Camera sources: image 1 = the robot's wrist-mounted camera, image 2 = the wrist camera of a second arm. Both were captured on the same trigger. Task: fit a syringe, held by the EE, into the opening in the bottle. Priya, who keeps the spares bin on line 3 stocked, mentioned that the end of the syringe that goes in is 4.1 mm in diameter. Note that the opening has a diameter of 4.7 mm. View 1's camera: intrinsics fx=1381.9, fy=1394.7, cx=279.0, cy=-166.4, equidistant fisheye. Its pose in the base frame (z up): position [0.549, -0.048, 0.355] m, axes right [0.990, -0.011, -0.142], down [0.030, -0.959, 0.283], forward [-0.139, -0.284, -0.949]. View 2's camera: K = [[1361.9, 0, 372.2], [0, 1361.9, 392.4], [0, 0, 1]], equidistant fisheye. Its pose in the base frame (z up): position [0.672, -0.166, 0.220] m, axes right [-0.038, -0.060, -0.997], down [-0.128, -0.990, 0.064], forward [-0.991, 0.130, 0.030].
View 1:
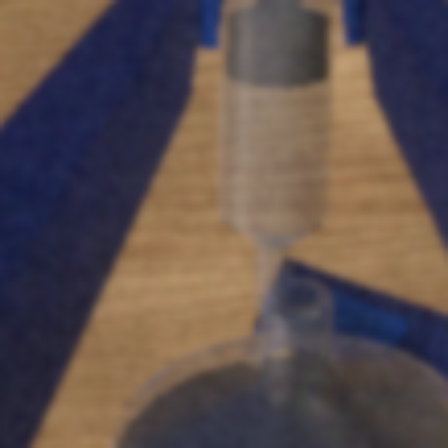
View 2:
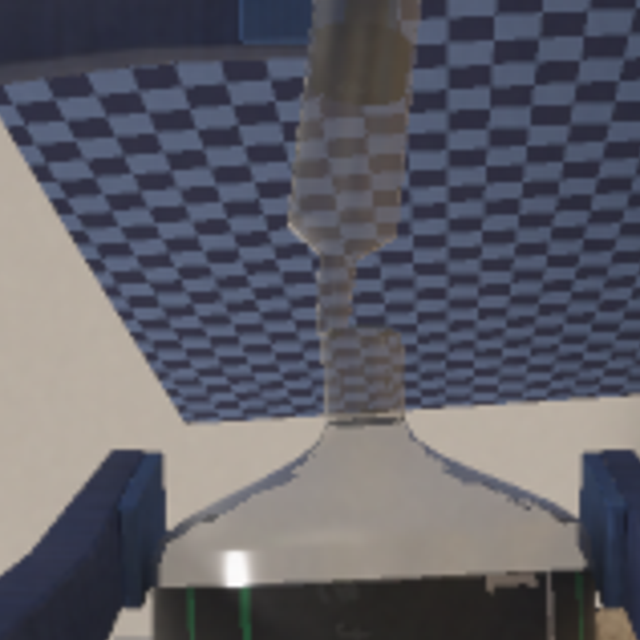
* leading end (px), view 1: (271, 307)
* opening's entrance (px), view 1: (296, 295)
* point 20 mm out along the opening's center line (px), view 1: (295, 141)
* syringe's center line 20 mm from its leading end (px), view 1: (275, 140)
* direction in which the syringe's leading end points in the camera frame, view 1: [-0.03, 0.99, 0.13]
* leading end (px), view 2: (330, 334)
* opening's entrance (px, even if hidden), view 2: (361, 332)
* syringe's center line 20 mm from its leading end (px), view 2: (350, 154)
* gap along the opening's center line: 0 mm
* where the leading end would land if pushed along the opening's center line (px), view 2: (330, 337)
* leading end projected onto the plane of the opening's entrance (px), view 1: (271, 310)
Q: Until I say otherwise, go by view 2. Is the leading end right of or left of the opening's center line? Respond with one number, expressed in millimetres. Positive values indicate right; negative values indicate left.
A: -3
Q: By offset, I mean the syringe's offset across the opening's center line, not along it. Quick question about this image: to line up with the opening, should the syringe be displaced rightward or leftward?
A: It should be displaced rightward.
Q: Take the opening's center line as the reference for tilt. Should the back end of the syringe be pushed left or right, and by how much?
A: Left, 8°
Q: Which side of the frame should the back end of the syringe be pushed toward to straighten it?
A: Left
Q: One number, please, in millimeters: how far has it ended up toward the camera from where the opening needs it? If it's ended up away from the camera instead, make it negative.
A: -3 mm
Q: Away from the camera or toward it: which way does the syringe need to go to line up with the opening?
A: toward
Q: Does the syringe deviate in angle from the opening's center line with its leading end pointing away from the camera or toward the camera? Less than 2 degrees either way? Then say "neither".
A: neither
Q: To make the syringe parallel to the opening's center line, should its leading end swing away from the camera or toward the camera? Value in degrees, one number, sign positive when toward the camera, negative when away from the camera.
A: 1
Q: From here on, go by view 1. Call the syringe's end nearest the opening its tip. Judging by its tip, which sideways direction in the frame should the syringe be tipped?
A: Right
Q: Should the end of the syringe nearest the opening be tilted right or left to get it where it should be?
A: right
